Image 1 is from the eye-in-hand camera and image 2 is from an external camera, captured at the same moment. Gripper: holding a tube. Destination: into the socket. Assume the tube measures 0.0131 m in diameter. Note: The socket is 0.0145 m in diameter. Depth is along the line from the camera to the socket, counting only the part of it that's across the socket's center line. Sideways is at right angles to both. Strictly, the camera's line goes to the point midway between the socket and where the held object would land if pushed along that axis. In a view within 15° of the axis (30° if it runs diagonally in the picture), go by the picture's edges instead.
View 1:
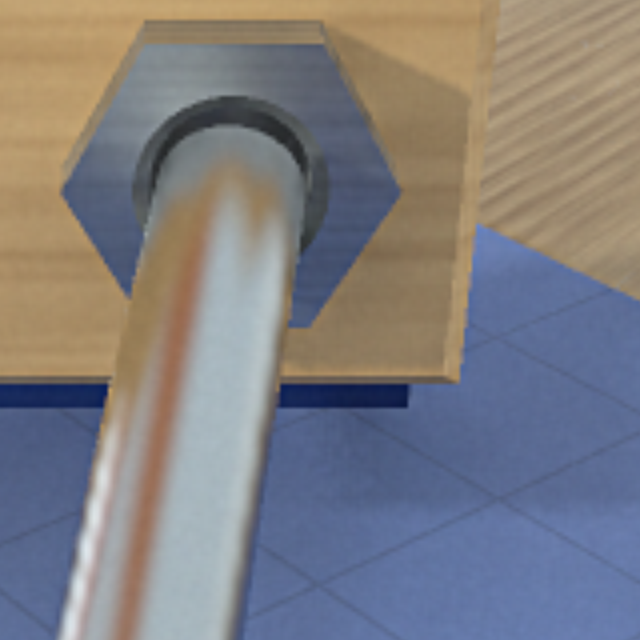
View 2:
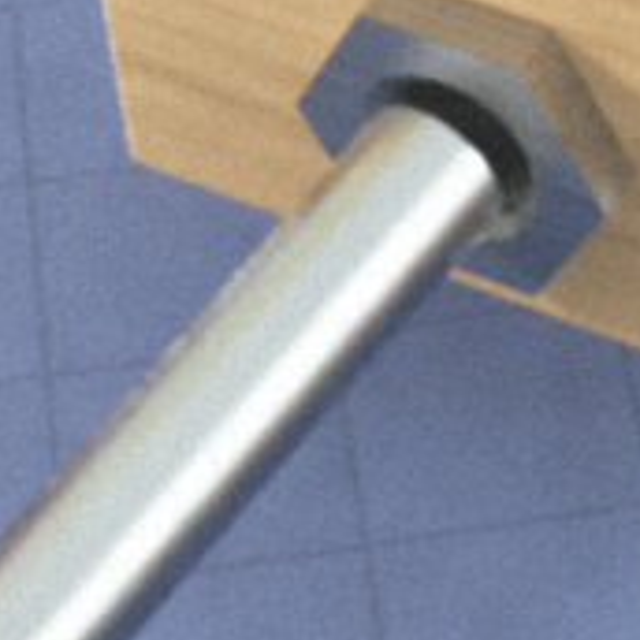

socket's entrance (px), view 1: [231, 192]
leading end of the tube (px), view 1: [231, 193]
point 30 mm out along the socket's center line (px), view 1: [241, 358]
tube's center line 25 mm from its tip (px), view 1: [198, 370]
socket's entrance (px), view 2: [448, 159]
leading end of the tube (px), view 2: [438, 164]
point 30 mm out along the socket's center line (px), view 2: [257, 392]
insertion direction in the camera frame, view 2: [0.46, -0.68, 0.58]
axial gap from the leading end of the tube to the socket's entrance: 1.5 mm
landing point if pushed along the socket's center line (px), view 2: [447, 153]
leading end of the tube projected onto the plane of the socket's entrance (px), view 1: [230, 186]

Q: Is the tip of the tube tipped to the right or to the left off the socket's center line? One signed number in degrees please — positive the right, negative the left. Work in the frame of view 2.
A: 2

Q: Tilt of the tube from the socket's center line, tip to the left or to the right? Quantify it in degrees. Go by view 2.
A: 2° right

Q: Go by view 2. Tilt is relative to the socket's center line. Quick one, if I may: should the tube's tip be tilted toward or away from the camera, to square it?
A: Away

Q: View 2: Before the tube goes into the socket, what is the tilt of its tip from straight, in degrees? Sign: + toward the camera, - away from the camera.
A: +11°
